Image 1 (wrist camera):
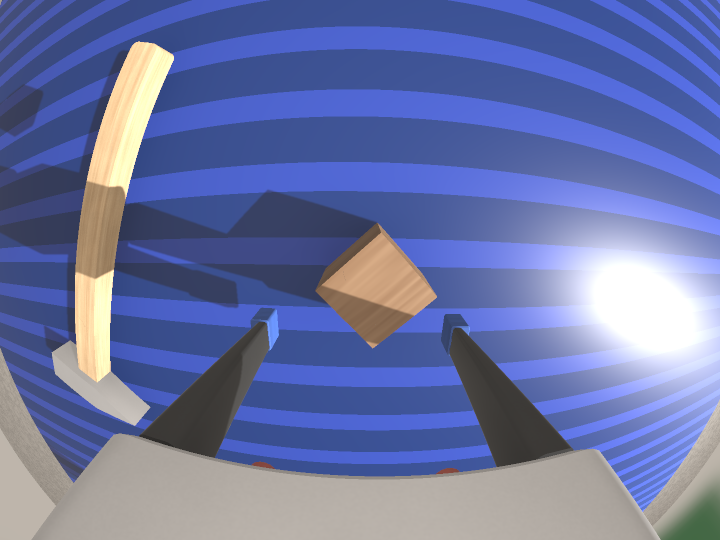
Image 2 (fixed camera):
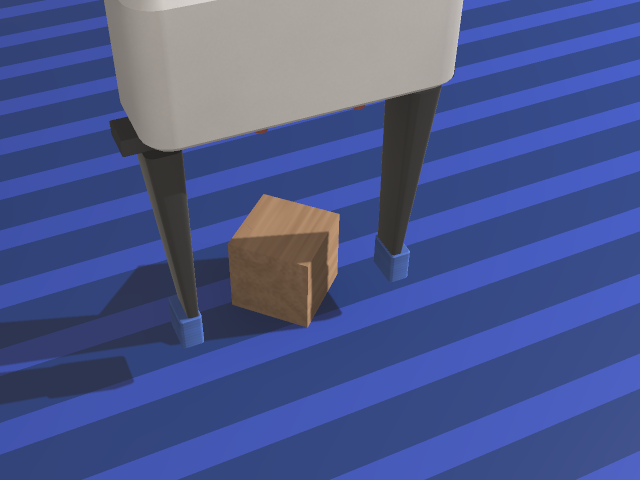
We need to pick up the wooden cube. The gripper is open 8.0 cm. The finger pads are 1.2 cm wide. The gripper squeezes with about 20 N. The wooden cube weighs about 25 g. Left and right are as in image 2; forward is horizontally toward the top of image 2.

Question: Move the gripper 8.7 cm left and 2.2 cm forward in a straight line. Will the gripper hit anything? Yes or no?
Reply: Yes
